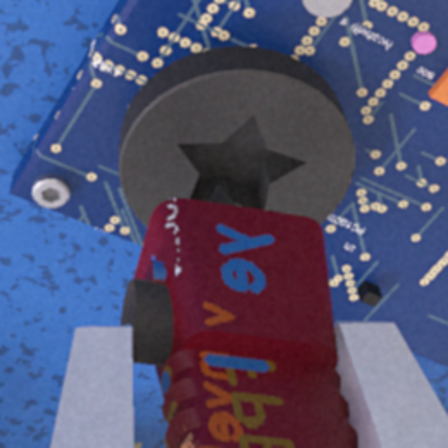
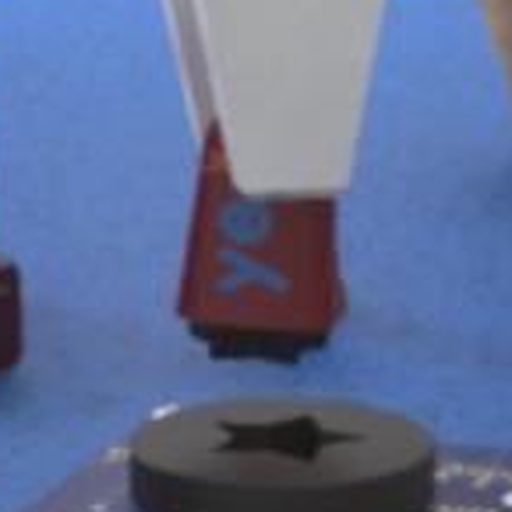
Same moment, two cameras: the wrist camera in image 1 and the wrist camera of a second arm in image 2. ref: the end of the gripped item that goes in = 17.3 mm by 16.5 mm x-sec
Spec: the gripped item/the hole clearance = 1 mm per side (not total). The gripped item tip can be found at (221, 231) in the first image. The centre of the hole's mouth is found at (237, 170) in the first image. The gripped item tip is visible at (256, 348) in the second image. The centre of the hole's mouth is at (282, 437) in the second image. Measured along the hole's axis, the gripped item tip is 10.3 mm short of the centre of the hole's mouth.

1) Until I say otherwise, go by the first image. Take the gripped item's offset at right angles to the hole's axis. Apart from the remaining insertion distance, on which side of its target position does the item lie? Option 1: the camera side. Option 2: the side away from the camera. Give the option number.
2
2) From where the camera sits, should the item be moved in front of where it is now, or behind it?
in front
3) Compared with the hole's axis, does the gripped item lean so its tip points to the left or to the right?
left
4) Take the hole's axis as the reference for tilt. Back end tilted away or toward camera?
toward
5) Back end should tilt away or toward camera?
away
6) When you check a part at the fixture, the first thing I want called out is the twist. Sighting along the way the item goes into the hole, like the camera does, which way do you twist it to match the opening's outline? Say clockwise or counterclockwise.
clockwise
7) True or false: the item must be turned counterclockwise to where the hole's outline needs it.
False
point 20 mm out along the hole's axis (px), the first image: (254, 268)
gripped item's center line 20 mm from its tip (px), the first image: (243, 341)
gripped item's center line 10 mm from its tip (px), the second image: (262, 267)
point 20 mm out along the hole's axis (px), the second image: (283, 274)
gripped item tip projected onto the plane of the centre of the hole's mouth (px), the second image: (256, 430)
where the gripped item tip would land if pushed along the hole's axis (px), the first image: (215, 183)
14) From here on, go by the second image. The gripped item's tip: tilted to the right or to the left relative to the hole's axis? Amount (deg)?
4° left
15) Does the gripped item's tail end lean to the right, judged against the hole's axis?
yes
